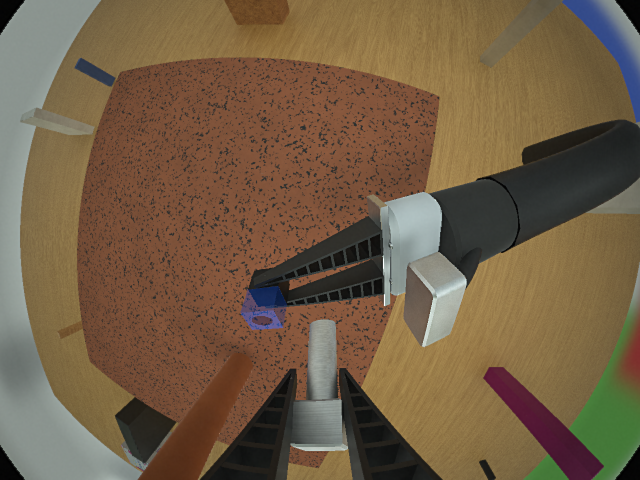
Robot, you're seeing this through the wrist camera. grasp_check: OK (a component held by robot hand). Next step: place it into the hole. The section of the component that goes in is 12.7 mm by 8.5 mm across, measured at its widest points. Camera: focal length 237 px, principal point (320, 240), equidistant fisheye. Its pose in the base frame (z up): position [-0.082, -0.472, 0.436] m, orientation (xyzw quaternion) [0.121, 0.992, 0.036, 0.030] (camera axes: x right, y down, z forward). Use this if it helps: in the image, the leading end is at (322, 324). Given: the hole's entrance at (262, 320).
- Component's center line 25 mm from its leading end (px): (322, 371)
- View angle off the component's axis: 54°
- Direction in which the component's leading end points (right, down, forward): [0.01, -0.56, 0.83]
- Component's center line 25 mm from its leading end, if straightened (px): (322, 371)
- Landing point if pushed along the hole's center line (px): (322, 290)
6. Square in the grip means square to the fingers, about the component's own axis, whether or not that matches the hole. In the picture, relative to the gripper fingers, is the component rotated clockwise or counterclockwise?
It's rotated counterclockwise.
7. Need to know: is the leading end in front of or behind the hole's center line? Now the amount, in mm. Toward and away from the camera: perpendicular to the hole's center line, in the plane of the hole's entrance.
36.9 mm in front
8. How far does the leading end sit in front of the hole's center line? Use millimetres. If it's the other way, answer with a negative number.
36.9
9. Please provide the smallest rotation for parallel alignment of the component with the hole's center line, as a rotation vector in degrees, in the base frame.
[0, 0, 0]
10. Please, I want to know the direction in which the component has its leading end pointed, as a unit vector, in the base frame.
[-0.09, -0.48, -0.87]
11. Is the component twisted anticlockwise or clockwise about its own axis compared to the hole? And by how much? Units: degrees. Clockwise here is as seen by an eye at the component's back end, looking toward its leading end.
1° anticlockwise
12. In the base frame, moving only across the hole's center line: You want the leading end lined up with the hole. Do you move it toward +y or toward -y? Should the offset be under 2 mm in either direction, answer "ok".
+y
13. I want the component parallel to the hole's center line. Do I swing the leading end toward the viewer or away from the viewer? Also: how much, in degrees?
0°
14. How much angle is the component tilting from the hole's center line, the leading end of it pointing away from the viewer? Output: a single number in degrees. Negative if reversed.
0
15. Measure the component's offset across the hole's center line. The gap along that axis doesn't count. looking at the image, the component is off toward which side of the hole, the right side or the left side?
the right side
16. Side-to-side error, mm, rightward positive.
33.6 mm
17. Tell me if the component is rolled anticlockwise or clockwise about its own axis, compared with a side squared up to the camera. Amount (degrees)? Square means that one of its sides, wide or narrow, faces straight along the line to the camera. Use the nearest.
13° anticlockwise
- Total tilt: 0°
